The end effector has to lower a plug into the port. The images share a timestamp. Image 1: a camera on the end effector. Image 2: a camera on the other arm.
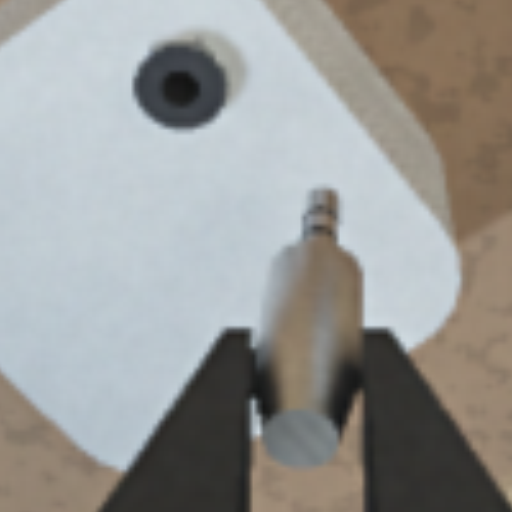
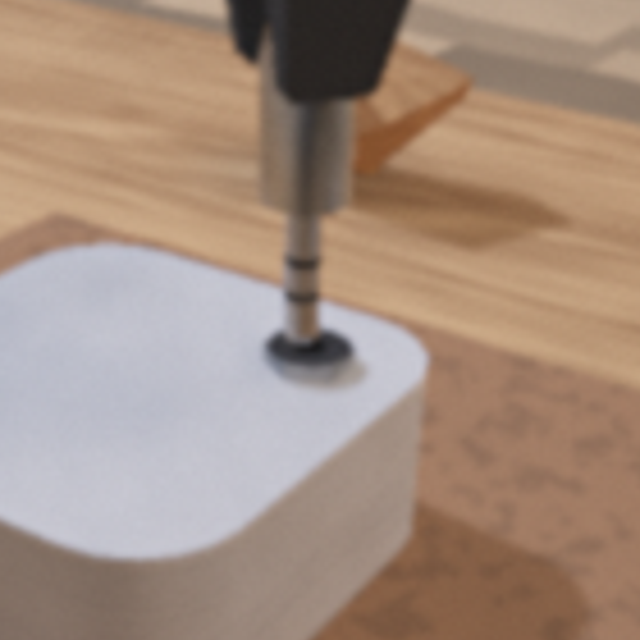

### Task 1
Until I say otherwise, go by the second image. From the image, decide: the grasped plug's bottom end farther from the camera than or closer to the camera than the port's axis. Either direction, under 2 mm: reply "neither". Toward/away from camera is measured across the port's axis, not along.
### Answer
closer
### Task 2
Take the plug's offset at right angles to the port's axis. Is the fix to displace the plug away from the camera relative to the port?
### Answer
Yes
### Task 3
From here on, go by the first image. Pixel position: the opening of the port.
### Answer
(180, 88)
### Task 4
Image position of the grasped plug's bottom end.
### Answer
(323, 199)
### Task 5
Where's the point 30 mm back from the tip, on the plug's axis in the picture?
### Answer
(304, 400)
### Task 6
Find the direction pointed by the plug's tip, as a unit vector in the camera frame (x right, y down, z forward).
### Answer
[0.06, -0.45, 0.89]
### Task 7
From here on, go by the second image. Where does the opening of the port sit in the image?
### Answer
(309, 346)
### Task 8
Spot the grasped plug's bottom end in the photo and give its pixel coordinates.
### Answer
(301, 336)
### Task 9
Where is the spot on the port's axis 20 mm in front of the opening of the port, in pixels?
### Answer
(318, 174)
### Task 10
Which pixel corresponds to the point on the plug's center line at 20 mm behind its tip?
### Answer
(306, 137)
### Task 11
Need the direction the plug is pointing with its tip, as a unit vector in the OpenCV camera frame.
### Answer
[-0.03, 0.89, 0.46]
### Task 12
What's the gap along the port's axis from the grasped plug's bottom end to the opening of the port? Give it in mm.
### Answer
9.6 mm
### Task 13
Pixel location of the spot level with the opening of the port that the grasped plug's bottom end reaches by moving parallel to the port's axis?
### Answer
(297, 421)
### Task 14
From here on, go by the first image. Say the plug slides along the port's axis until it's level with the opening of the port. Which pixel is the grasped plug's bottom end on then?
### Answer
(323, 152)
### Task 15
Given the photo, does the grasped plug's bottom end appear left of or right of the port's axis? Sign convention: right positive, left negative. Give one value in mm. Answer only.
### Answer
15.6
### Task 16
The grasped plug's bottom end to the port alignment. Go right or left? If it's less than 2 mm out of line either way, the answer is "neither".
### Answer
left
